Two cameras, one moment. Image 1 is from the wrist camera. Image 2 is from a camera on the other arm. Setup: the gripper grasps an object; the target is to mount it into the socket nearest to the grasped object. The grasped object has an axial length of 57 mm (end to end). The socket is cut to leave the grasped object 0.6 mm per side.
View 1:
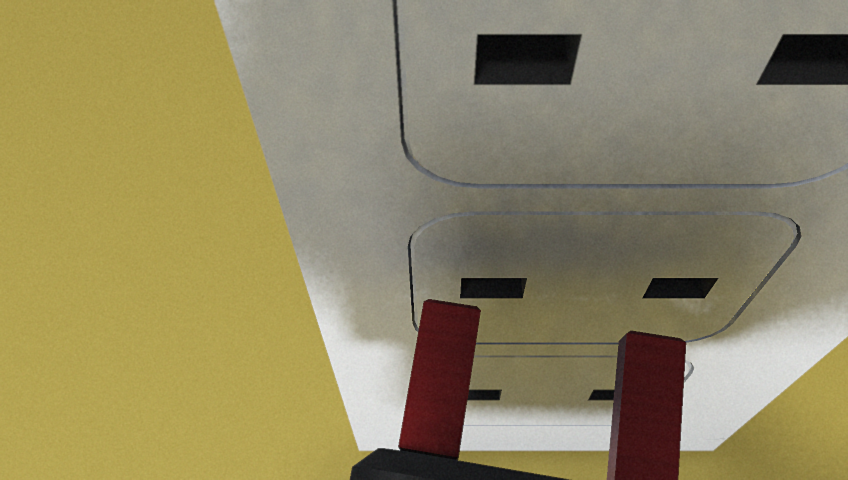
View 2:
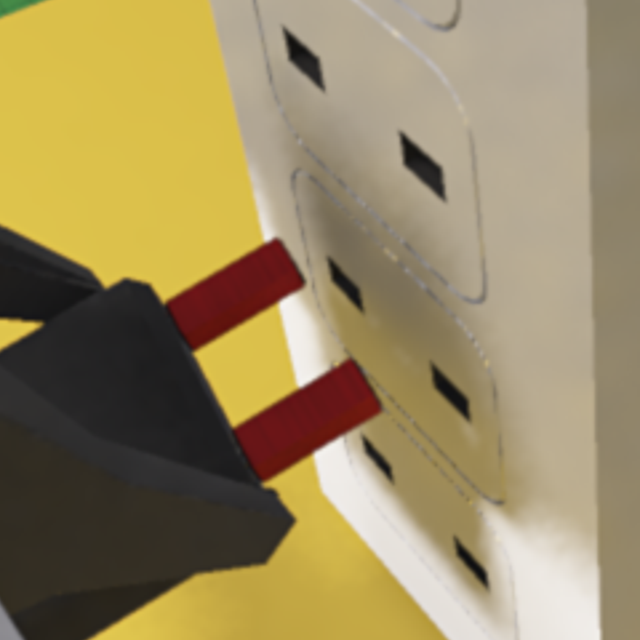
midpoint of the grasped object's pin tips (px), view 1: (551, 321)
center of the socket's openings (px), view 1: (586, 288)
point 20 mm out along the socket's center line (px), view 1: (605, 459)
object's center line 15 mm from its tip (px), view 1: (535, 460)
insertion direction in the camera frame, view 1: [0.00, -0.86, 0.51]
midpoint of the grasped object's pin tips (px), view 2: (330, 318)
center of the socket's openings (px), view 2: (396, 336)
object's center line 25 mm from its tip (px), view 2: (147, 427)
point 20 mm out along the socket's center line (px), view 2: (256, 423)
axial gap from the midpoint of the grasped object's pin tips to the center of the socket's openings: 6 mm
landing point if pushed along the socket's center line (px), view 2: (369, 295)
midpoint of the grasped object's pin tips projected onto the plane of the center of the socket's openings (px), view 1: (547, 275)
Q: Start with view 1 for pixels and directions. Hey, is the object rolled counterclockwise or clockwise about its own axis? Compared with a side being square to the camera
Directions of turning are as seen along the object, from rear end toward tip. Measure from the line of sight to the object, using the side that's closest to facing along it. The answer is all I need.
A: clockwise
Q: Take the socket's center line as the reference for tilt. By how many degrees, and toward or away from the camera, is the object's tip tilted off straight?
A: 9 degrees, toward the camera.
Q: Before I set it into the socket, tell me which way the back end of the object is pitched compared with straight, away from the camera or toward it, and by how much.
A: Away from the camera by 9°
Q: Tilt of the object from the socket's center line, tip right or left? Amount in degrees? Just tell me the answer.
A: right, 11°
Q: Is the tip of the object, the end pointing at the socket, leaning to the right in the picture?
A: Yes
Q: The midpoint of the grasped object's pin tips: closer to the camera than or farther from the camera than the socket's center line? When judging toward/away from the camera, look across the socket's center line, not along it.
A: closer
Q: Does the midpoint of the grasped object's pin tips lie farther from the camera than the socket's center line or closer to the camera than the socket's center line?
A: closer
